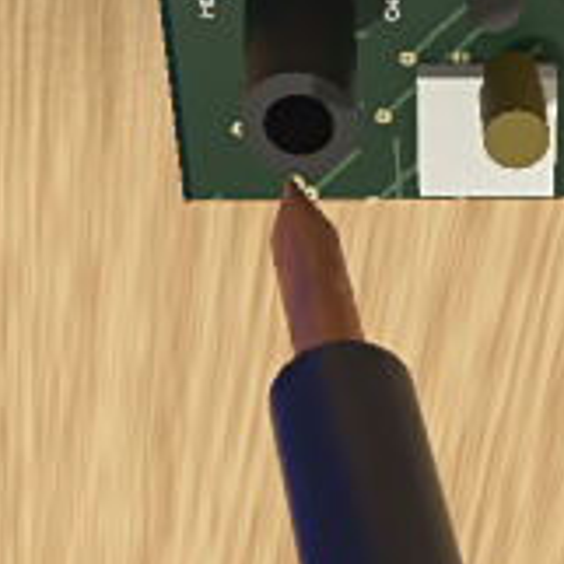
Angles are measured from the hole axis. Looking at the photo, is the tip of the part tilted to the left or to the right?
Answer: To the left.
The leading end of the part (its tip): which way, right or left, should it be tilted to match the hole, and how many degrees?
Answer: Right, 8°
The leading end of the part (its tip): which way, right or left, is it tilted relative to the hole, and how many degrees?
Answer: Left, 8°
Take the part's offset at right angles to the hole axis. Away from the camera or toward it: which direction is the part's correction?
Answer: Away from the camera.
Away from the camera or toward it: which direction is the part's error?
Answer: Toward the camera.
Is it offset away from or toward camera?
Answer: Toward
